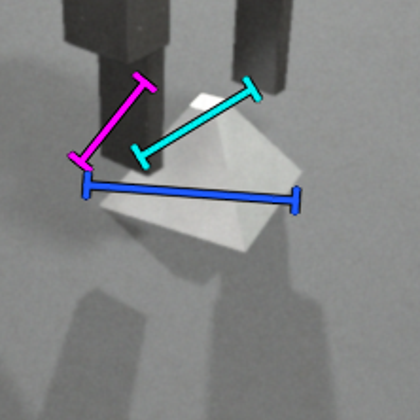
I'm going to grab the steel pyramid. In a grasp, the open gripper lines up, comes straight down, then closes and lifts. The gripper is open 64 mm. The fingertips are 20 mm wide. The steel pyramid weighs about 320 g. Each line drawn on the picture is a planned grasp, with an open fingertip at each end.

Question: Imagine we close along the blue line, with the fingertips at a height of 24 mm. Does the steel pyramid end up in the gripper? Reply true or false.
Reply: false
